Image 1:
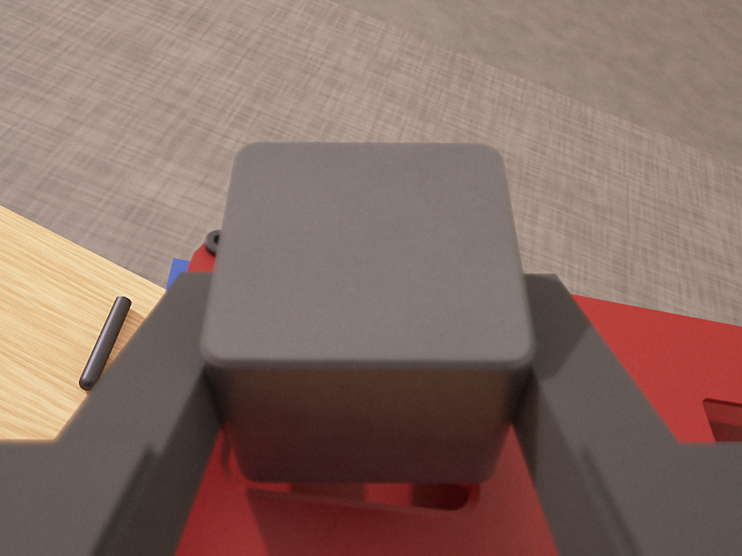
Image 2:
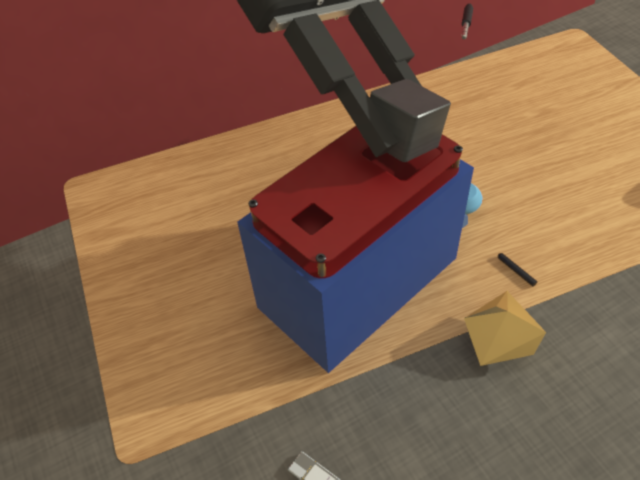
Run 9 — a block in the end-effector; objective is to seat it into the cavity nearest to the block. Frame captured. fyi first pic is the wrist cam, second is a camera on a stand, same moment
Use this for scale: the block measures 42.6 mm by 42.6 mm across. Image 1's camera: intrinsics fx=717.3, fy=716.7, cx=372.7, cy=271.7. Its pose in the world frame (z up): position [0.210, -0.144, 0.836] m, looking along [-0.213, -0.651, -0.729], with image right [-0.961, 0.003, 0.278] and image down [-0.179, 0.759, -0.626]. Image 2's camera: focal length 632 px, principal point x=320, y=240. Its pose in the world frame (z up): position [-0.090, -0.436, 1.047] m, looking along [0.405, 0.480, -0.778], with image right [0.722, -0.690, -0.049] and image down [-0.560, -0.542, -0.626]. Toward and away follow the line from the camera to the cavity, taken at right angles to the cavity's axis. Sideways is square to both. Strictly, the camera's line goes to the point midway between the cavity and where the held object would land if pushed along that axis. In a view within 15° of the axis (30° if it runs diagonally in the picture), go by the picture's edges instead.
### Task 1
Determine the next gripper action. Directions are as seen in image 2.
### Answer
Swing the block's upper end 9° left and 13° toward the camera, pivoting on its bottom. Move the block 1.3 mm right and 1.3 mm toward the camera. Then guide it straight in.
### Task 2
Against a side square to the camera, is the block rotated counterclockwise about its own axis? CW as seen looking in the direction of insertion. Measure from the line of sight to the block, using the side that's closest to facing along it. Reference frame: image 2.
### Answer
No
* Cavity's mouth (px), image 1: x=356, y=387
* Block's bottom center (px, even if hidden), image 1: x=367, y=372
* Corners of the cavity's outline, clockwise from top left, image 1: x=254, y=279, x=455, y=315, x=474, y=511, x=226, y=483
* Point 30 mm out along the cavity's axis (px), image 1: x=405, y=292
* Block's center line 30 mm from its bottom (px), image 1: x=368, y=265
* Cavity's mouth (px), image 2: x=401, y=151
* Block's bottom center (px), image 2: x=400, y=141
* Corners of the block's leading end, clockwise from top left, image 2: x=361, y=136, x=396, y=122, x=438, y=146, x=403, y=163
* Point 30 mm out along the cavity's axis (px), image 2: x=403, y=120
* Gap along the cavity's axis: 8.6 mm
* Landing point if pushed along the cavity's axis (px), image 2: x=399, y=150
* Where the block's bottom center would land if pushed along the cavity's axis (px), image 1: x=355, y=395
